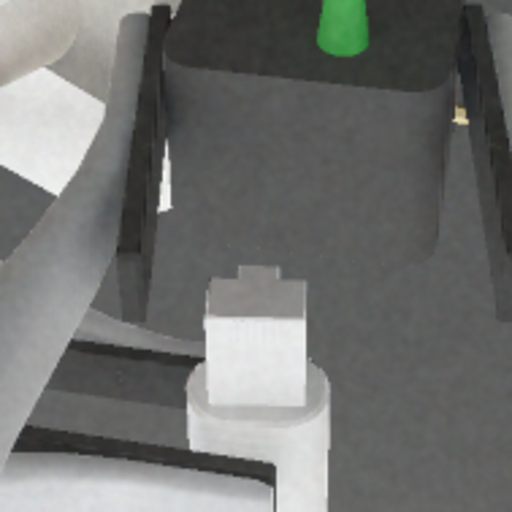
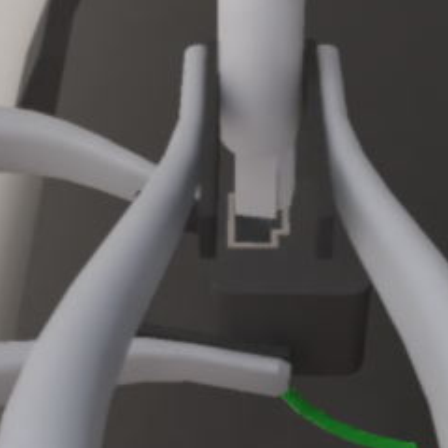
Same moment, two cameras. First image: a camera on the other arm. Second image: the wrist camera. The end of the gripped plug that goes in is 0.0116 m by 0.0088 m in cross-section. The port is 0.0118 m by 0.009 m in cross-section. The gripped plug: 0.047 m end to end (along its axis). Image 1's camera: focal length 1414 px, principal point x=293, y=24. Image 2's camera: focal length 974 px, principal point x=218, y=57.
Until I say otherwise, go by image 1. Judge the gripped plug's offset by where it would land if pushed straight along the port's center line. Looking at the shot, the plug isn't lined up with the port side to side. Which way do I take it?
Right
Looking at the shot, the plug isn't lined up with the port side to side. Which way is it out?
Left
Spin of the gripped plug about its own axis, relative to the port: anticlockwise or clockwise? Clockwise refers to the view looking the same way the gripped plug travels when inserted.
clockwise
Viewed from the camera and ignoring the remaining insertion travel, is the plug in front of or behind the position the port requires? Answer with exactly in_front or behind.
behind
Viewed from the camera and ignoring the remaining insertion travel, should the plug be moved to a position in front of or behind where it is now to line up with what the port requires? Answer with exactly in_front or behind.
in_front
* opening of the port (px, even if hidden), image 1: x=338, y=212
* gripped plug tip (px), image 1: x=256, y=297
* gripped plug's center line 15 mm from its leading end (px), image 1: x=257, y=385
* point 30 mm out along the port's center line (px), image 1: x=332, y=399
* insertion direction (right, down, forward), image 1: [0.00, -0.82, -0.57]
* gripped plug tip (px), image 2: x=260, y=193
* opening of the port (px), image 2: x=252, y=219
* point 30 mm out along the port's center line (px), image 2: x=252, y=92
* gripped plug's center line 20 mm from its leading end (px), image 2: x=261, y=100
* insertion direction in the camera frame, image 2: [0.02, 0.81, 0.59]
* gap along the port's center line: 15.9 mm
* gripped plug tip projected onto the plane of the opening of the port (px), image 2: x=259, y=257
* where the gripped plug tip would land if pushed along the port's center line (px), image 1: x=255, y=194
